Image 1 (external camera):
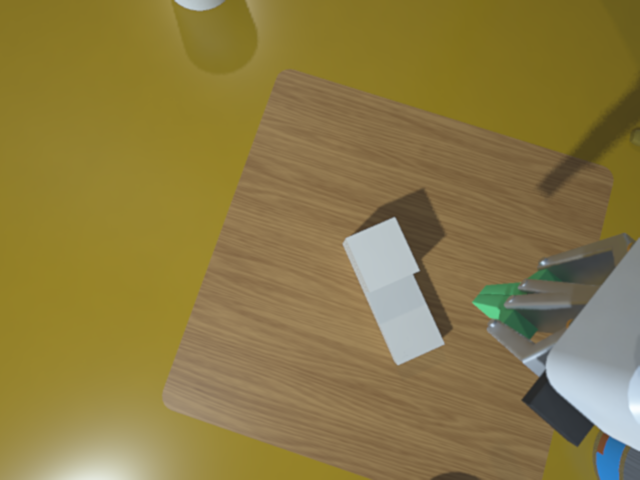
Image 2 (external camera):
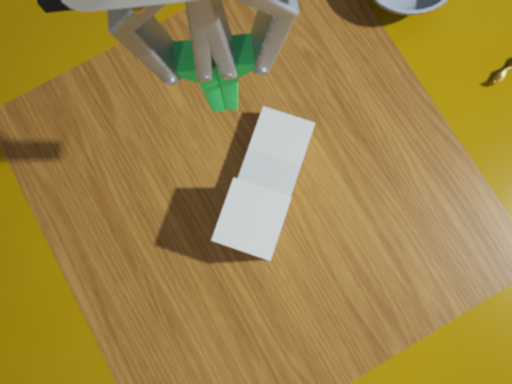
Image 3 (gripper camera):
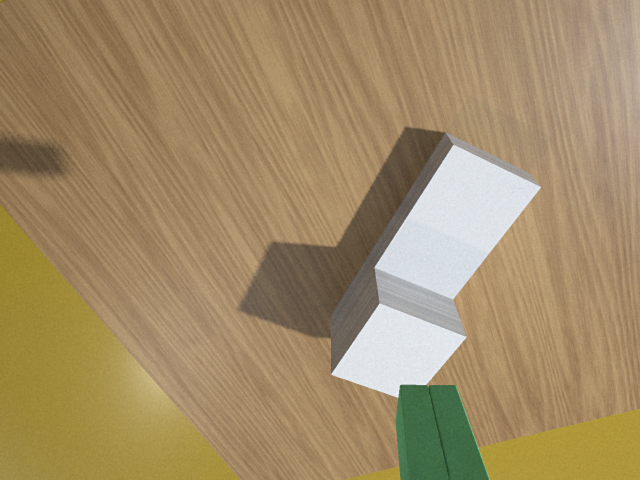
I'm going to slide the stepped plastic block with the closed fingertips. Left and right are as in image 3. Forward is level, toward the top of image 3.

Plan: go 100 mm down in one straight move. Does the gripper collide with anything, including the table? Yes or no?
No
